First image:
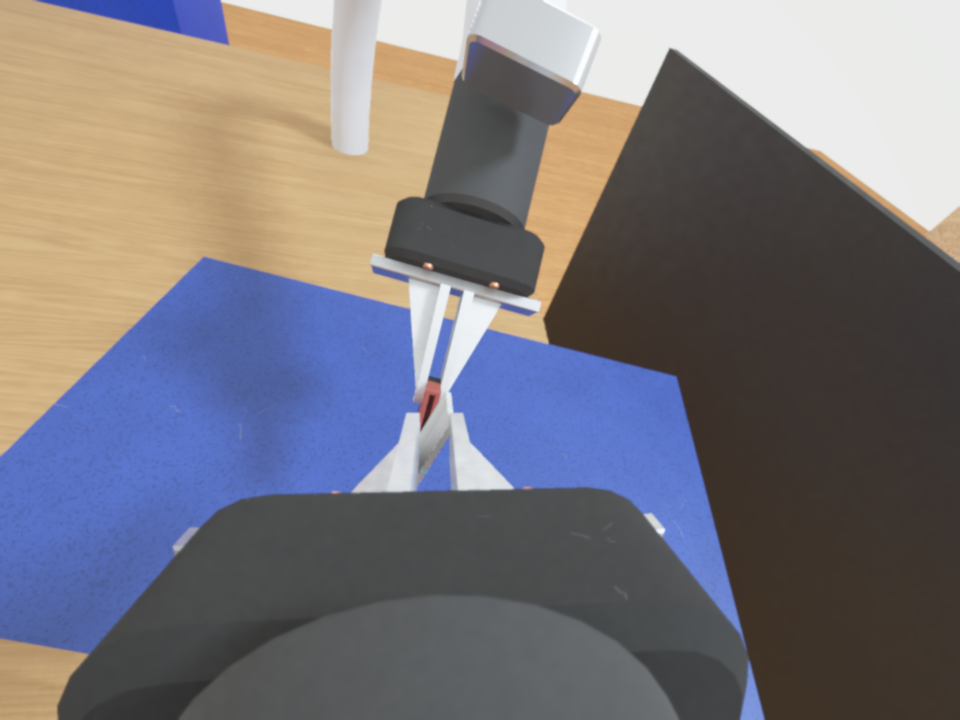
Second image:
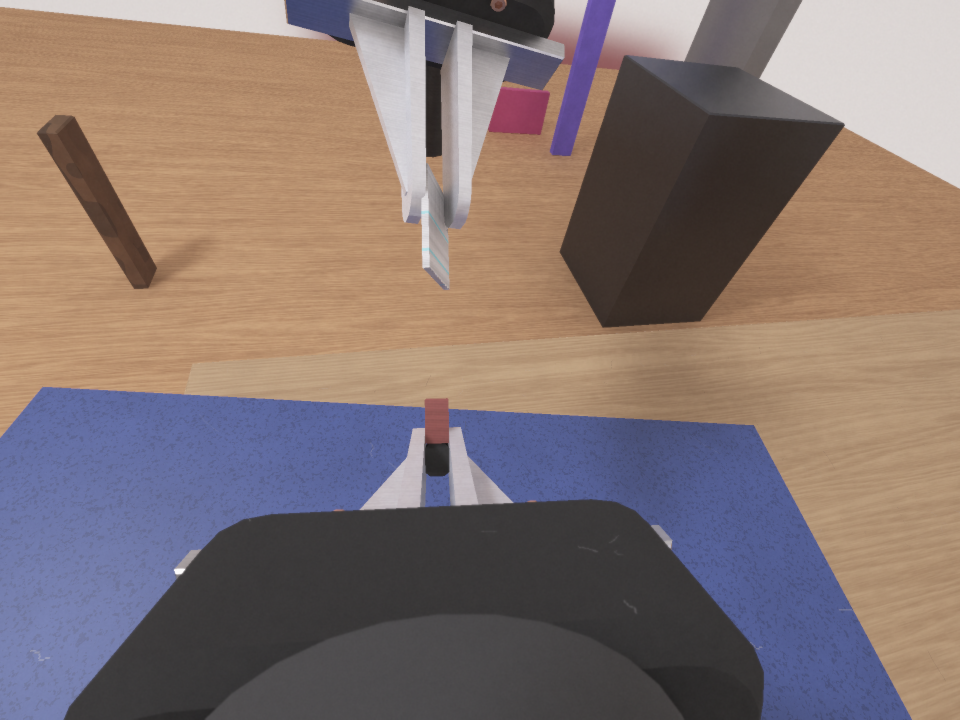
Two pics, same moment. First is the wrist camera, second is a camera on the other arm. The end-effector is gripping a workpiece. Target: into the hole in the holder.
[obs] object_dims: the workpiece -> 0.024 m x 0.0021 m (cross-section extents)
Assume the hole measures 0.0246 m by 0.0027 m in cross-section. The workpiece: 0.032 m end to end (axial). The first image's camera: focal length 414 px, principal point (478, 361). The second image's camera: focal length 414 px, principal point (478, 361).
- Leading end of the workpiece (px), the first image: (432, 417)
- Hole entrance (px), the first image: (426, 419)
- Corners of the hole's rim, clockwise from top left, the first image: (429, 394), (435, 396), (422, 442), (417, 441)
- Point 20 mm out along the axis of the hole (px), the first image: (424, 437)
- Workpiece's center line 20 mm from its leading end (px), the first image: (432, 440)
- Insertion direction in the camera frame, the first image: [-0.09, -0.26, 0.96]
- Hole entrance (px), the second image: (436, 399)
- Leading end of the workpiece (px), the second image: (437, 279)
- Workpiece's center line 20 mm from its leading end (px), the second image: (435, 219)
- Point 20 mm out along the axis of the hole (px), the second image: (436, 342)
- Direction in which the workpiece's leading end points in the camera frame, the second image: [0.03, 0.99, -0.10]
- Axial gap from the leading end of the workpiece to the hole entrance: 37.3 mm
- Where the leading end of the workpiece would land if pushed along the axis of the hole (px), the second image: (438, 398)
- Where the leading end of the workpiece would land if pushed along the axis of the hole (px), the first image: (433, 386)
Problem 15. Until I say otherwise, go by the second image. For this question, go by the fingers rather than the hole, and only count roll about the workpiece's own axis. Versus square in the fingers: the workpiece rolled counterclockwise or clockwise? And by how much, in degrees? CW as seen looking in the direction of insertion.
29.6° clockwise
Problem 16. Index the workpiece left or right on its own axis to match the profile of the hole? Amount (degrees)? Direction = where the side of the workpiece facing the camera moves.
15.6° right
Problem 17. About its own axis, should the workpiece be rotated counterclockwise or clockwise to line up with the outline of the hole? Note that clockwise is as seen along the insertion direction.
Counterclockwise
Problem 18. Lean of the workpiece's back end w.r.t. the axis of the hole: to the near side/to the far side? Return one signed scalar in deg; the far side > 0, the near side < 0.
0.0
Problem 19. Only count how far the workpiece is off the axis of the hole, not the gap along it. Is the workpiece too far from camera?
No
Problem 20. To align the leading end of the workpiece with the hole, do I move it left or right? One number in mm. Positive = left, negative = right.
0.6
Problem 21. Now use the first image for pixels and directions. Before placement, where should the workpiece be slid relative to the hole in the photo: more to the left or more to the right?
It should be slid more to the left.
